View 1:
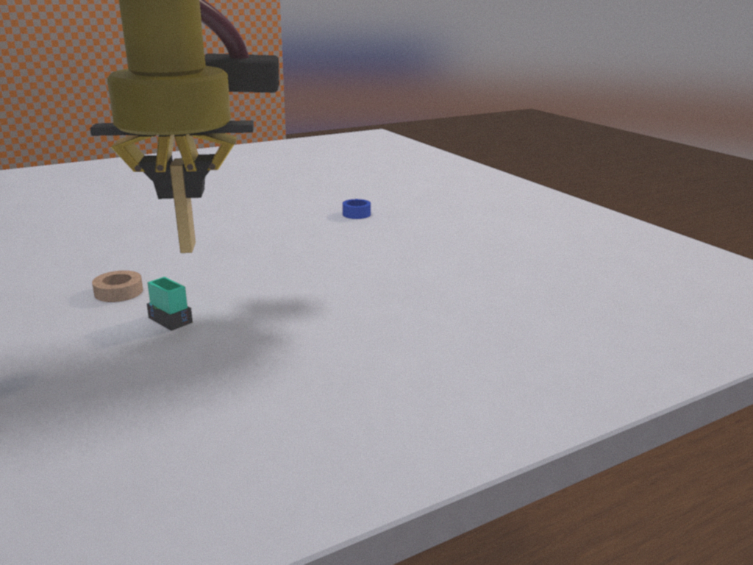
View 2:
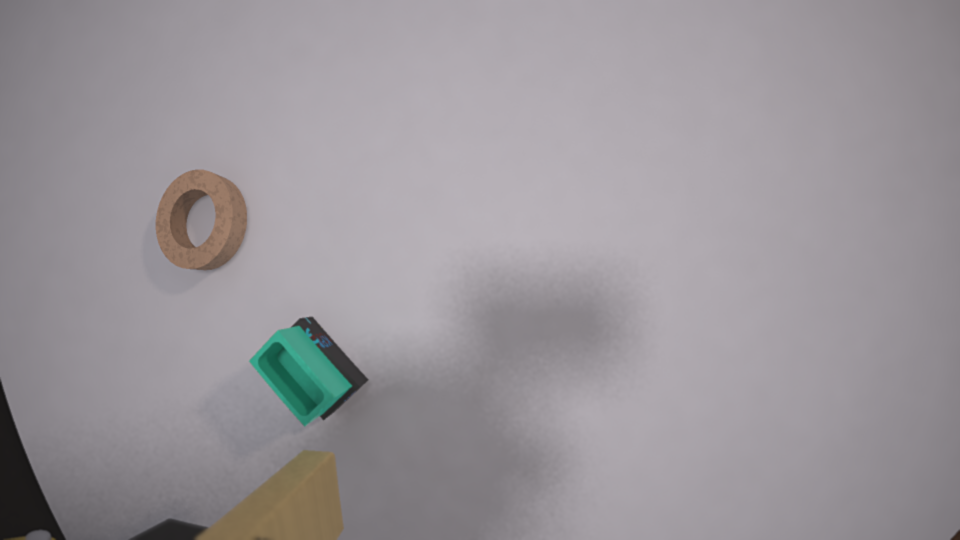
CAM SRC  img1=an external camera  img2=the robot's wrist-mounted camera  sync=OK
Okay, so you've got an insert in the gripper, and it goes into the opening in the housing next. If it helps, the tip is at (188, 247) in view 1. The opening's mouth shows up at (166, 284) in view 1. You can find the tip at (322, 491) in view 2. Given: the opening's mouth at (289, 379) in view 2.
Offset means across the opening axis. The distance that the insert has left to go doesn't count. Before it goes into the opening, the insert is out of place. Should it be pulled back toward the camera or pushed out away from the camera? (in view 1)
Pushed out
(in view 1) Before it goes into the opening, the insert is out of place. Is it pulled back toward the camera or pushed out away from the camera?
Pulled back
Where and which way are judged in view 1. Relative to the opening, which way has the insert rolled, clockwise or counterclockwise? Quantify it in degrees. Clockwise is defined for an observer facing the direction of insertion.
Clockwise, 42 deg
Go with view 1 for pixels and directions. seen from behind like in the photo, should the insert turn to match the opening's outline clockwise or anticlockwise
anticlockwise
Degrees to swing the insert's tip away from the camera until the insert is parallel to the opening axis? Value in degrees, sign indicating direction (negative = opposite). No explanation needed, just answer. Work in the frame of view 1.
0
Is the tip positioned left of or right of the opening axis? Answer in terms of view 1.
Right
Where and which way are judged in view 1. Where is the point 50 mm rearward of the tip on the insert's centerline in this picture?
(180, 183)
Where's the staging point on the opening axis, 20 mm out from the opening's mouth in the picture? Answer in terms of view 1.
(163, 260)
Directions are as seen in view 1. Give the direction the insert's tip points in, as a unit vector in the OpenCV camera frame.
[0.00, 0.91, 0.41]
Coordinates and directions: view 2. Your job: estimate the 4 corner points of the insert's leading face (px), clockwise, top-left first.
(303, 450), (333, 453), (343, 528), (313, 525)
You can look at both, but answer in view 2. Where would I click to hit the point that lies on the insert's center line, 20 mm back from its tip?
(292, 526)
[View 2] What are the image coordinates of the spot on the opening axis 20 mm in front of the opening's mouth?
(262, 391)
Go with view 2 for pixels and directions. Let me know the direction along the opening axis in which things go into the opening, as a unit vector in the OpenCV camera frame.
[0.03, 0.04, 1.00]
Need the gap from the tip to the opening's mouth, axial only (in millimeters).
38.3 mm
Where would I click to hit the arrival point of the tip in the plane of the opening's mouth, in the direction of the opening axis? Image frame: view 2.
(362, 445)
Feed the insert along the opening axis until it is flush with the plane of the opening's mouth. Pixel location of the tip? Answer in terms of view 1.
(193, 294)
